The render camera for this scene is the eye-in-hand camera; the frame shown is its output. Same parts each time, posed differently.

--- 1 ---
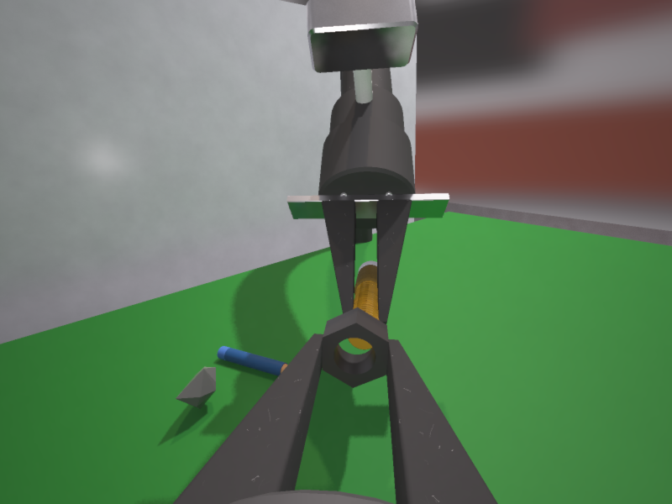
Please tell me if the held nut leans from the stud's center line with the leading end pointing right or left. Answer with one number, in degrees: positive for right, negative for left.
-3

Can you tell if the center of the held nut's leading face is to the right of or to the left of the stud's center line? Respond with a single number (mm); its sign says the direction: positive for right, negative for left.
-4
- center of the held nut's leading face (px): (356, 337)
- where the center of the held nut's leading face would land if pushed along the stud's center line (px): (357, 327)
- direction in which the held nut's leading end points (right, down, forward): [0.09, -0.28, 0.96]

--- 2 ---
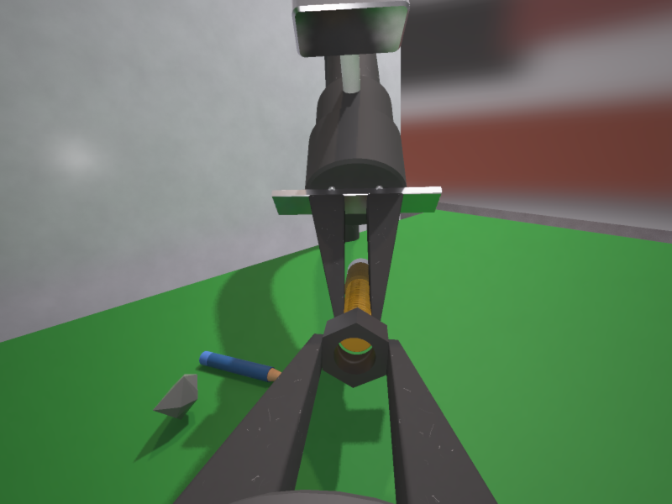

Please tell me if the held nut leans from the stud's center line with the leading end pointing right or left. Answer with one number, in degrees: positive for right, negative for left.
0

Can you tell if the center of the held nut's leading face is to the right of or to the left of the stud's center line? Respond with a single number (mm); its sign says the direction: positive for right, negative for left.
0

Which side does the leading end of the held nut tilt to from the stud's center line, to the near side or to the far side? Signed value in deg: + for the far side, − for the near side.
0
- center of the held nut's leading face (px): (356, 337)
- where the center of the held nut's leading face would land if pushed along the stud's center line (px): (356, 337)
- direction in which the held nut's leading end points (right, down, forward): [0.09, -0.28, 0.96]

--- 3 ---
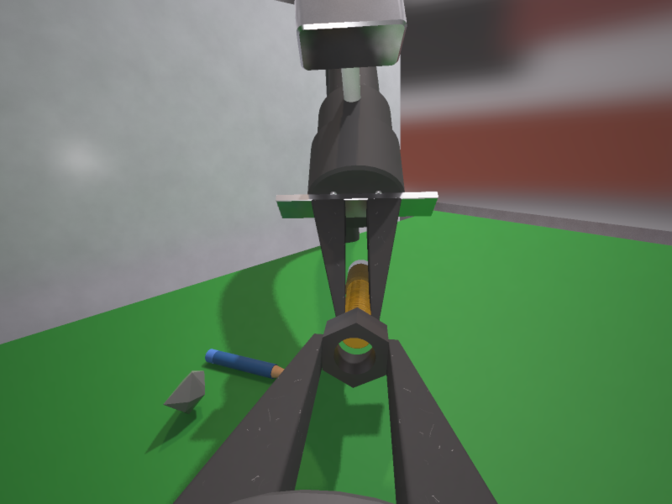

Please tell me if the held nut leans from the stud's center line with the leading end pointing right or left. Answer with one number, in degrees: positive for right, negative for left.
0

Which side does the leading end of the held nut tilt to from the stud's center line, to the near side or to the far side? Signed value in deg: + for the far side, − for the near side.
0
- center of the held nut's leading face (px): (356, 337)
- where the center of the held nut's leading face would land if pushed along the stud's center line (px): (356, 327)
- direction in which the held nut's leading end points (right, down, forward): [0.09, -0.28, 0.96]

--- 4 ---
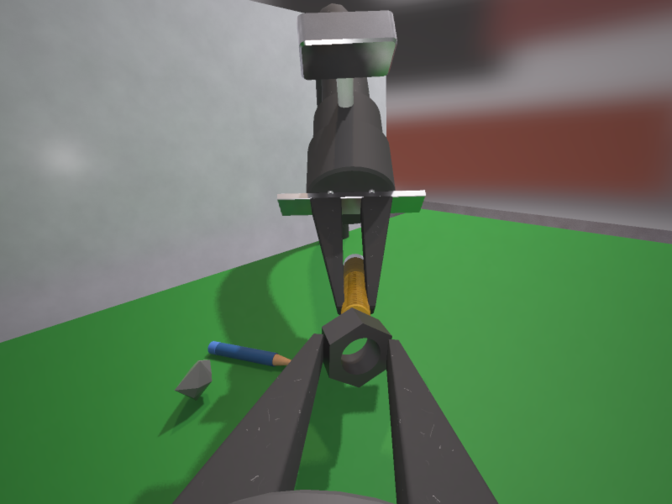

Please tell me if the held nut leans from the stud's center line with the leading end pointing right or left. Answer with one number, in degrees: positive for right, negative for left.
-19

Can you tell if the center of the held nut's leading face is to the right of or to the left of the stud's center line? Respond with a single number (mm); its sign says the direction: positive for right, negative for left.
-3

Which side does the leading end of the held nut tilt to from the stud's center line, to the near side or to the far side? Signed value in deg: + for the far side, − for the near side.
-2
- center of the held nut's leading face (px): (350, 338)
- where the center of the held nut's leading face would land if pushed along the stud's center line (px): (350, 310)
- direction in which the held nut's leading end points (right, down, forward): [-0.28, -0.30, 0.91]

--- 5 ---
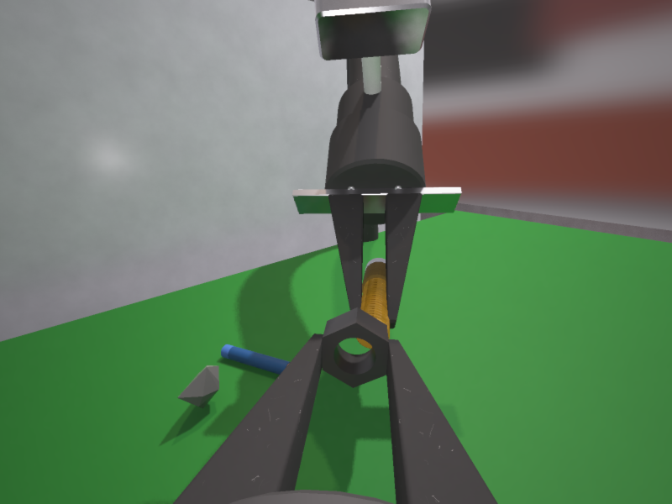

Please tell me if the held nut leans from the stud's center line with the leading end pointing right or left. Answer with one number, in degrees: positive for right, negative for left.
-4

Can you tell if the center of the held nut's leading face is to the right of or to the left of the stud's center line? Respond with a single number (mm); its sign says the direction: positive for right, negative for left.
-8
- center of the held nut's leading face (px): (356, 337)
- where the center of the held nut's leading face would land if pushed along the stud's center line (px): (357, 332)
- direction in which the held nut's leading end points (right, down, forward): [0.09, -0.28, 0.96]

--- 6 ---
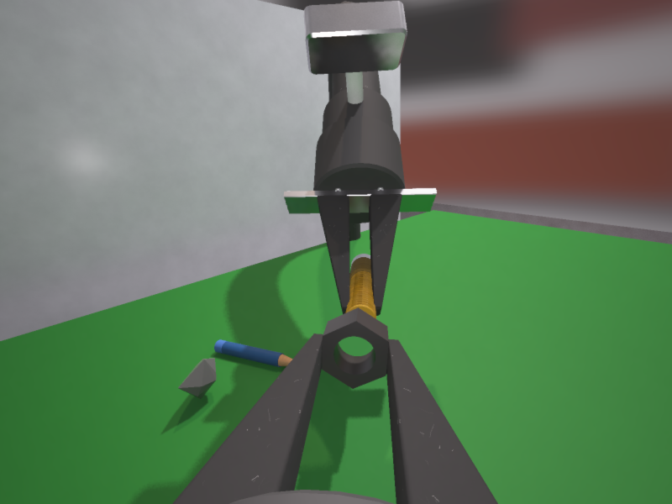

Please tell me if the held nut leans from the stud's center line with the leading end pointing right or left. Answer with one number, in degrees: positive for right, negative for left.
1

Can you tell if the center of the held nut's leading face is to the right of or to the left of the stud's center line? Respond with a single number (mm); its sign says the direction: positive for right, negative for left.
-2

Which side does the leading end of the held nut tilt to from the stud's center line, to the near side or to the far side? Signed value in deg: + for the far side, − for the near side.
3
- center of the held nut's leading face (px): (356, 339)
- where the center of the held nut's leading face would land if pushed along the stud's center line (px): (358, 316)
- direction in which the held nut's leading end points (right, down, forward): [0.11, -0.22, 0.97]

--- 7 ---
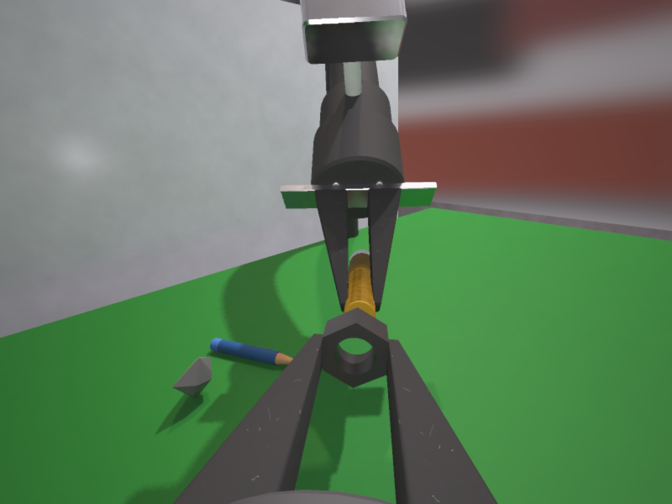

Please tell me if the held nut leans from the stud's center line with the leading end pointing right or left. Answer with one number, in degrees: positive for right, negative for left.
0

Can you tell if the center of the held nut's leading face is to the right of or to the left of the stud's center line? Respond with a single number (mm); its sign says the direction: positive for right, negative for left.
-1

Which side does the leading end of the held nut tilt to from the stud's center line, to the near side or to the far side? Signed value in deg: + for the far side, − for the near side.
0
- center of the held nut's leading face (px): (356, 337)
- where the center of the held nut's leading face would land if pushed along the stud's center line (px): (357, 318)
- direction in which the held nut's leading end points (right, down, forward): [0.09, -0.28, 0.96]

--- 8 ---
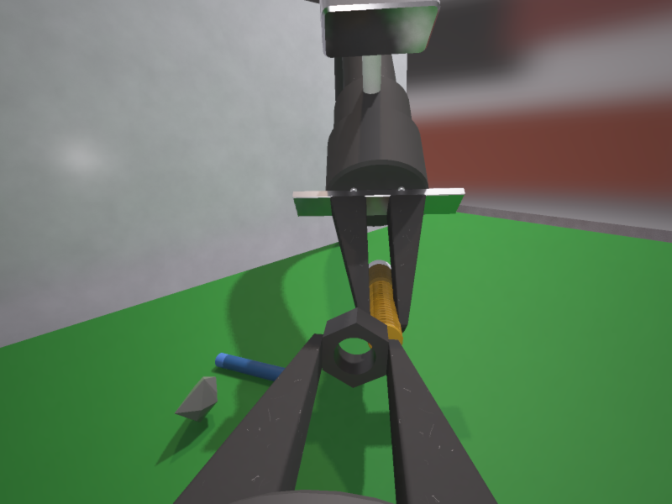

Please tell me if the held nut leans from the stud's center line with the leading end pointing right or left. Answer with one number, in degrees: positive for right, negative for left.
0

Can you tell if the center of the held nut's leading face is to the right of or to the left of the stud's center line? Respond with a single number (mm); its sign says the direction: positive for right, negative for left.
-16

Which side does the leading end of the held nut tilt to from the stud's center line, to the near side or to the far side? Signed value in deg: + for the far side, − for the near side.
0
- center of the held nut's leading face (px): (356, 337)
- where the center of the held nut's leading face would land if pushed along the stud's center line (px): (356, 337)
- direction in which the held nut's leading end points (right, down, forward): [0.09, -0.28, 0.96]
